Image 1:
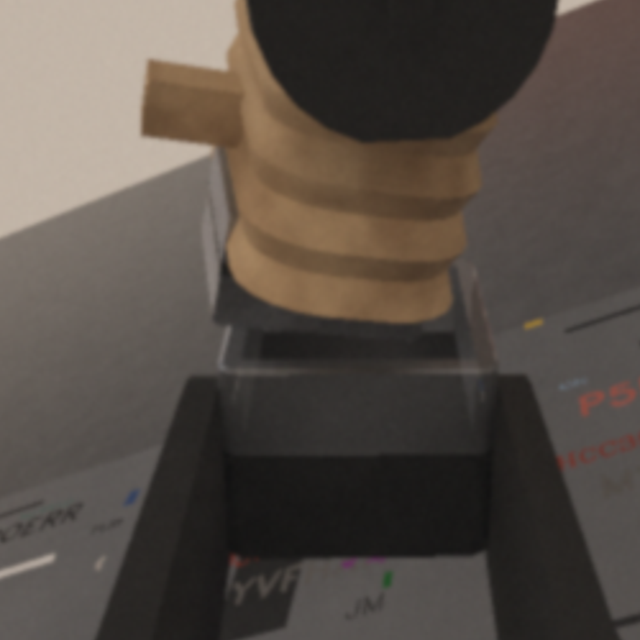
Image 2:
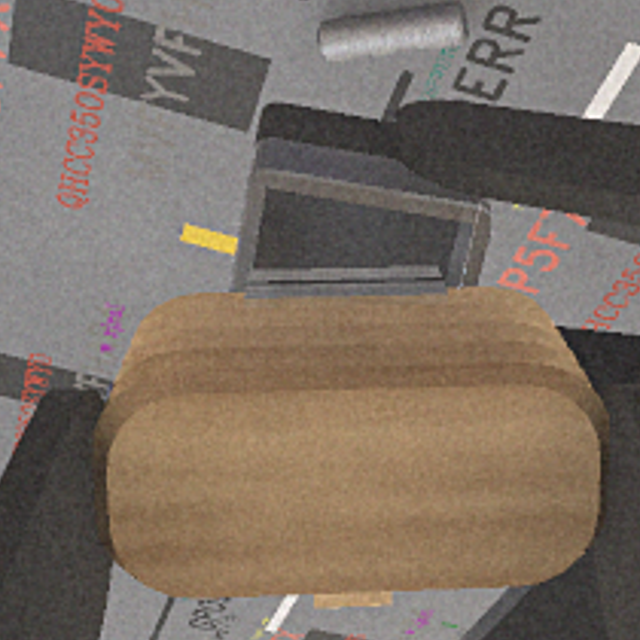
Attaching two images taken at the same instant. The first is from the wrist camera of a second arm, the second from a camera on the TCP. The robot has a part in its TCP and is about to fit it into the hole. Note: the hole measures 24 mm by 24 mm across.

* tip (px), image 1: (303, 288)
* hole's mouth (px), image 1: (359, 307)
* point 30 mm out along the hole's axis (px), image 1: (359, 41)
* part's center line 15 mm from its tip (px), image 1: (328, 162)
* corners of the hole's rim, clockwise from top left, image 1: (261, 264), (456, 264), (476, 359), (240, 359)
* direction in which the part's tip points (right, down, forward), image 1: [-0.21, 0.91, 0.35]
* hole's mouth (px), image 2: (351, 297)
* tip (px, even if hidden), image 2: (344, 354)
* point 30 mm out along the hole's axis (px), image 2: (352, 448)
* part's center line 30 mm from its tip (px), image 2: (354, 464)
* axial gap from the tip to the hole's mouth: 2 mm
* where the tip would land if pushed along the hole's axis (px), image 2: (344, 343)
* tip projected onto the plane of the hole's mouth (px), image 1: (303, 308)
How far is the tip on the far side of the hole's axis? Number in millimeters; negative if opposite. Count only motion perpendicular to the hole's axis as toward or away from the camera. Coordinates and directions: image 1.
0
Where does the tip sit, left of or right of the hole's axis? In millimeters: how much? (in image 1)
left, 6 mm
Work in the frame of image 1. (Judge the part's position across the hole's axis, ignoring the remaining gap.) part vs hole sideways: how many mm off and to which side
6 mm, left
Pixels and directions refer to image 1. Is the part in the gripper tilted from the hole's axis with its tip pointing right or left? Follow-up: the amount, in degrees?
left, 11.2 degrees
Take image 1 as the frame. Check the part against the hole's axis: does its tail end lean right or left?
right
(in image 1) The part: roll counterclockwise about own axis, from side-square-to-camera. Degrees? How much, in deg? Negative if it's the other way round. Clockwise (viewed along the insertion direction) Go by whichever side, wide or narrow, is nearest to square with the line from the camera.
+12.8
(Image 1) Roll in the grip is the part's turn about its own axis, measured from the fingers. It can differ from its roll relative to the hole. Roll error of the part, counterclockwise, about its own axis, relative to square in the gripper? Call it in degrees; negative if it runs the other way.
+0.2
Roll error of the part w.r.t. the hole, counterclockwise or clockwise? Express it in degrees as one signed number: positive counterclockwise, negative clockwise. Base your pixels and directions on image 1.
+10.9
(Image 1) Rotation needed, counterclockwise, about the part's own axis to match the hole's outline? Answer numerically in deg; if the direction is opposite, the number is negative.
-10.9
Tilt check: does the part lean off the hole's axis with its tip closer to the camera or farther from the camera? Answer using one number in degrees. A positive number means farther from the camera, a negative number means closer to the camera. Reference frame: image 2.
+11.1
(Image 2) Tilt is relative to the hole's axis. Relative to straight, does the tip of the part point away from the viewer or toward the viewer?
away
